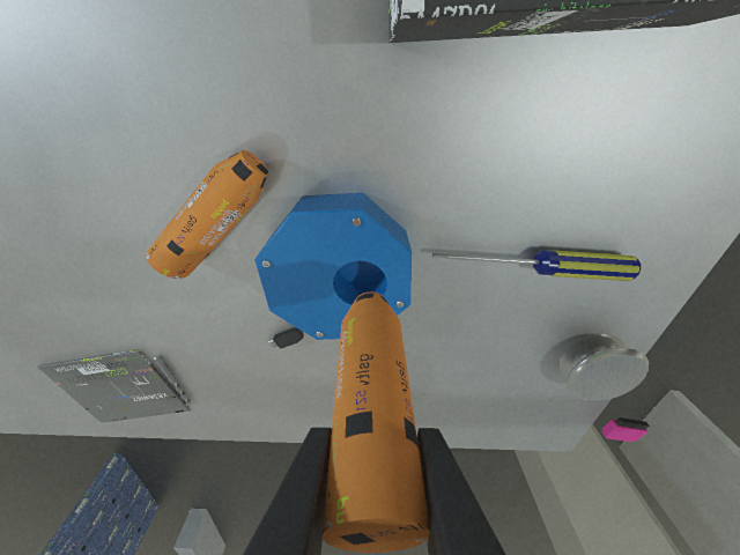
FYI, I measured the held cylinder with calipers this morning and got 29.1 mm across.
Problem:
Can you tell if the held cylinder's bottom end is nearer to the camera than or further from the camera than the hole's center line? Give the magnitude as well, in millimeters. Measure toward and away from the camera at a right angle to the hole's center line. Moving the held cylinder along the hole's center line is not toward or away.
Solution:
8.2 mm nearer
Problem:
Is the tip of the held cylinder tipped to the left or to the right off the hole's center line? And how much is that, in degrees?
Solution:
1° left
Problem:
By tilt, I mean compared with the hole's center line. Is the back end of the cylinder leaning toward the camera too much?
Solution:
No
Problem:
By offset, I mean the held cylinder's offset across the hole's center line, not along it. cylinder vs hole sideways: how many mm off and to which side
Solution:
6.4 mm, right
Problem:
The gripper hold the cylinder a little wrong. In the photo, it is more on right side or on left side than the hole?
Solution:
Right side
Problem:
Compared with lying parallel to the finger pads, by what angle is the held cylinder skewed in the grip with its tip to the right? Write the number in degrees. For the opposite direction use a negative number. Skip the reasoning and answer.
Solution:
-2
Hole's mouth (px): (360, 284)
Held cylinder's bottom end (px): (370, 304)
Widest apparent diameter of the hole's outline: 54 px
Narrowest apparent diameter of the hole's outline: 45 px
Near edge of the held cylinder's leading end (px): (371, 291)
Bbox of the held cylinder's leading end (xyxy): [354, 291, 386, 316]
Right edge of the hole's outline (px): (387, 285)
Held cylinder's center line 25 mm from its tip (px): (371, 339)
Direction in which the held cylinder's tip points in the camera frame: [-0.02, -0.57, 0.82]
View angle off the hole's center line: 33°
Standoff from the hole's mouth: 32.2 mm
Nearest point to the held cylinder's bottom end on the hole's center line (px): (358, 316)
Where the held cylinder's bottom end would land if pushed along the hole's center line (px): (370, 274)
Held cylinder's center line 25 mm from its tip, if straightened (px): (370, 337)
